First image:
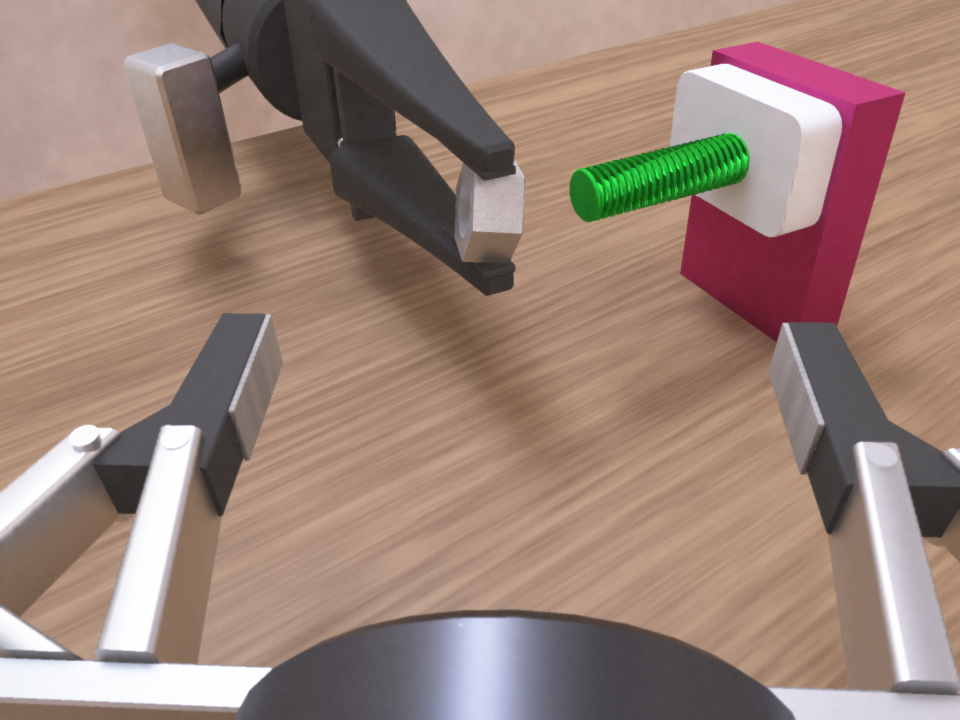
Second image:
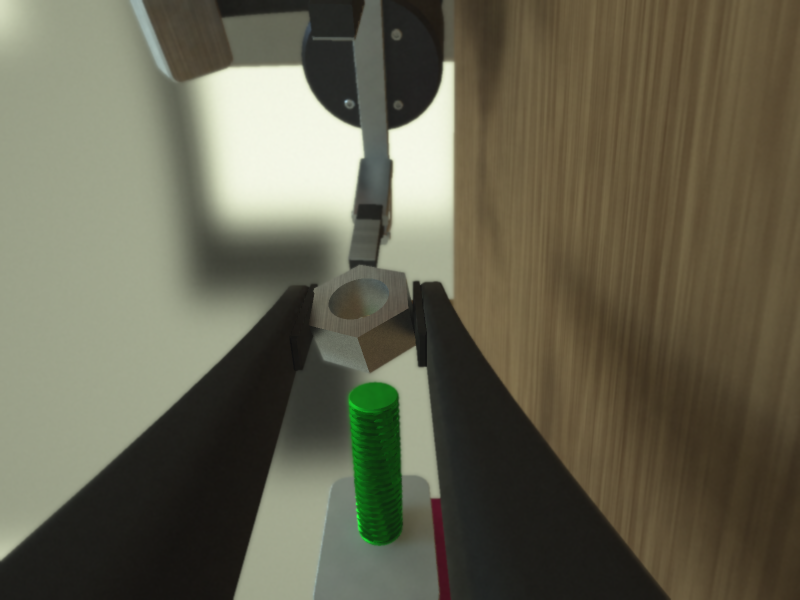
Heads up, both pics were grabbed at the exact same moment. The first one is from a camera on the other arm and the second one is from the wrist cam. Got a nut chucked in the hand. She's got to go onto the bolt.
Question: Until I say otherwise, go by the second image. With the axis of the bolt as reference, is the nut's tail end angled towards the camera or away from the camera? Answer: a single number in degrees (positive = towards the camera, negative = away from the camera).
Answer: 17
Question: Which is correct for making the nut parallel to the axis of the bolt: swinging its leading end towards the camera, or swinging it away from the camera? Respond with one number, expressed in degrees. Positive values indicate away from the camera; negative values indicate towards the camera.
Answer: -17
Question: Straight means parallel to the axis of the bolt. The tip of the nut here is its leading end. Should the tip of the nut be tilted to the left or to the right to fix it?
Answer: The tip should be tilted to the left.
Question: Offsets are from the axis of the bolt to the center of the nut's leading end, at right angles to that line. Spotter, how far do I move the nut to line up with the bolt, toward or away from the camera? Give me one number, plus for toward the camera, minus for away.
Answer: -2.3 mm
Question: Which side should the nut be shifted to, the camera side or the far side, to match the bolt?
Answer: The far side, 2.3 mm.
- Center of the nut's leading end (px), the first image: [511, 210]
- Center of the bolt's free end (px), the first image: [582, 196]
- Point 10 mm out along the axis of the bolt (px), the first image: [552, 203]
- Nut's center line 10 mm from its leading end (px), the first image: [476, 208]
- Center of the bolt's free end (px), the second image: [373, 394]
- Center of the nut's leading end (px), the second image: [370, 334]
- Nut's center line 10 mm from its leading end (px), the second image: [361, 307]
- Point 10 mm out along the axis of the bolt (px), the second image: [372, 366]
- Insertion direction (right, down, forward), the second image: [0.02, 0.92, 0.39]
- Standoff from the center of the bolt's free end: 21.8 mm
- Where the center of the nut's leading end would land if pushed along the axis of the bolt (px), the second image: [373, 399]
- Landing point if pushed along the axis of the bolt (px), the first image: [578, 193]
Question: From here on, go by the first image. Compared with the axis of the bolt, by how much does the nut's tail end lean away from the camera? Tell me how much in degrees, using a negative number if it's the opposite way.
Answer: 11
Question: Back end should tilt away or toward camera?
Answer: toward
